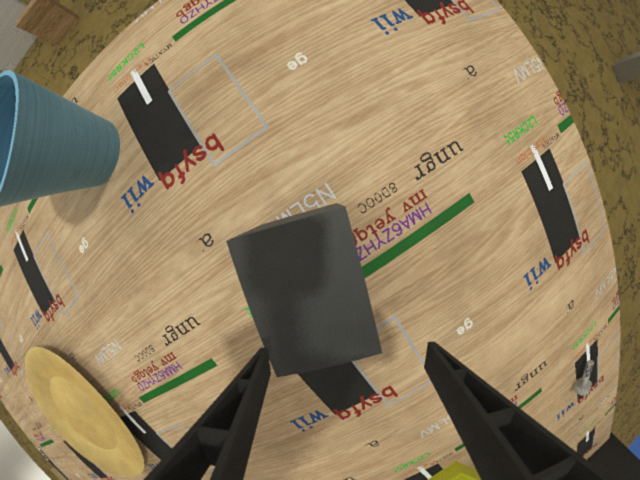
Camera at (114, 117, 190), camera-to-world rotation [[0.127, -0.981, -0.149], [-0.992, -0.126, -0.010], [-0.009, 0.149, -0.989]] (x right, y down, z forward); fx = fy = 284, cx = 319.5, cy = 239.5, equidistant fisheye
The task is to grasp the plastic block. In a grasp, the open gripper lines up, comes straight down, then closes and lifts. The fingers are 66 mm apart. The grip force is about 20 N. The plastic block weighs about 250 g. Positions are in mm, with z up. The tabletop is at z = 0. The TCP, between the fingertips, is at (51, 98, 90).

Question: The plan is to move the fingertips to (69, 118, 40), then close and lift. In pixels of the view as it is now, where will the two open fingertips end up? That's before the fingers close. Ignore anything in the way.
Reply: (252, 279) and (369, 277)

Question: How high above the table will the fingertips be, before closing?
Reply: 40 mm

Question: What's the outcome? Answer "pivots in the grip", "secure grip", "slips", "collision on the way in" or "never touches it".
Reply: secure grip

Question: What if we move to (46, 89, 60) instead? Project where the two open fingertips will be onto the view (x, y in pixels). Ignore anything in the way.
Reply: (296, 339) and (421, 334)

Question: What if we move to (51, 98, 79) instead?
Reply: (273, 348) and (418, 343)

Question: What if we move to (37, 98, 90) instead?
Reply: (268, 386) and (418, 380)

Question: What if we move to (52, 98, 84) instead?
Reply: (272, 351) and (422, 346)
